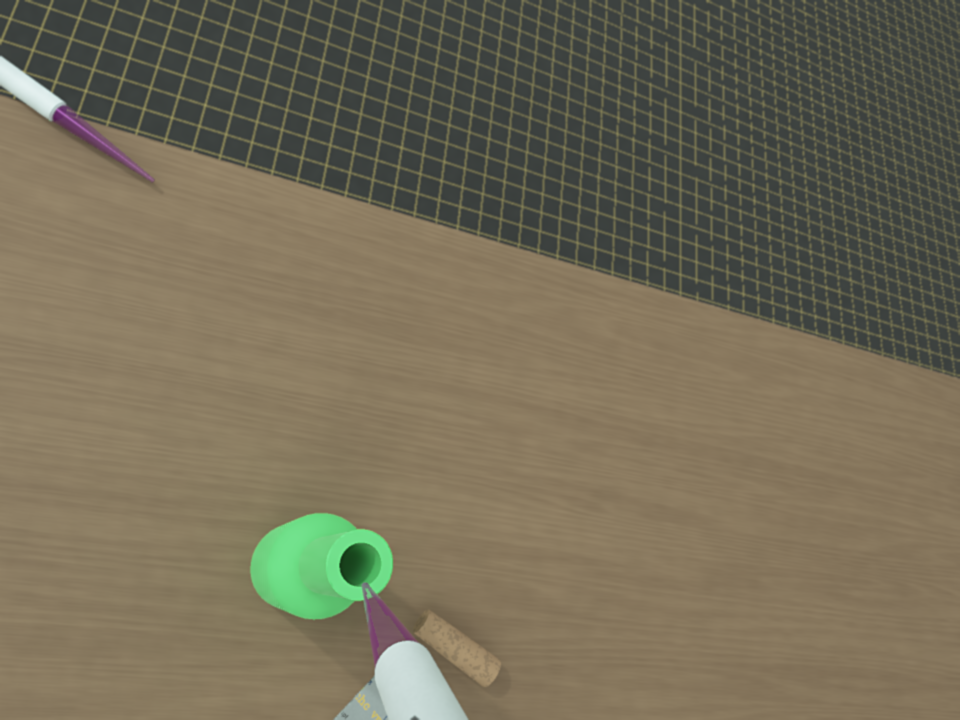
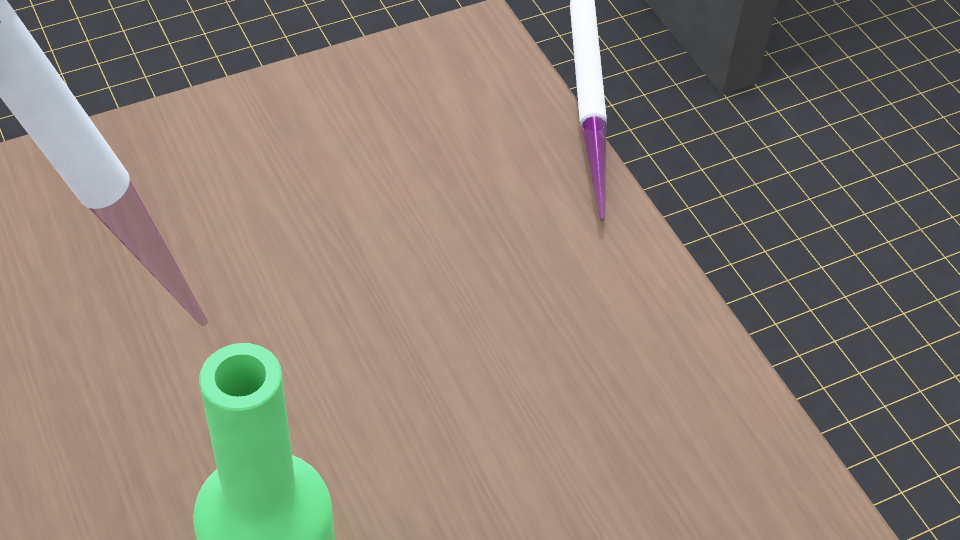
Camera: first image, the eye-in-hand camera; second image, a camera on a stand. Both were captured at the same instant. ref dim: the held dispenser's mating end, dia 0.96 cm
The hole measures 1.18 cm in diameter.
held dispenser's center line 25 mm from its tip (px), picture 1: (381, 621)
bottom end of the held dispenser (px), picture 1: (365, 586)
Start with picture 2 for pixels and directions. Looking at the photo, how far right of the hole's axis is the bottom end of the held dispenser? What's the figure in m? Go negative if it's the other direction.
-0.0059
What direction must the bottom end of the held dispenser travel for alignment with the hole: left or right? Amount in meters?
0.0059 m right
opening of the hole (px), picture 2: (240, 375)
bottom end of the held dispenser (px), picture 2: (203, 322)
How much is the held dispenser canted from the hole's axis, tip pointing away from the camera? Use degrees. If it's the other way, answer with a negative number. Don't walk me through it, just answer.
0
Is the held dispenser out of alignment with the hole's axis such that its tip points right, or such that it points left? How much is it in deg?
16° right
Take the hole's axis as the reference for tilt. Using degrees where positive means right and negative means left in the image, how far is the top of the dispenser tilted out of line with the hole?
-16°
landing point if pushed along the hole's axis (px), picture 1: (347, 584)
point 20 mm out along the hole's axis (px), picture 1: (379, 564)
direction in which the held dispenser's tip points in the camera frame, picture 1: [-0.30, 0.02, 0.95]
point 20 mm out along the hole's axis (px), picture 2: (231, 323)
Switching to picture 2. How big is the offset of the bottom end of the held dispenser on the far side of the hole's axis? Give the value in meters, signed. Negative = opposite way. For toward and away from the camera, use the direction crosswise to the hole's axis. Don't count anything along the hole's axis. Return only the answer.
0.0016
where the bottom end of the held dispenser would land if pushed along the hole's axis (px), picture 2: (213, 374)
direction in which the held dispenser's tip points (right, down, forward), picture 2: [0.23, 0.55, 0.80]
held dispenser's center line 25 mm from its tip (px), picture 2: (156, 258)
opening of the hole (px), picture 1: (360, 564)
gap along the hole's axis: 0.0201 m
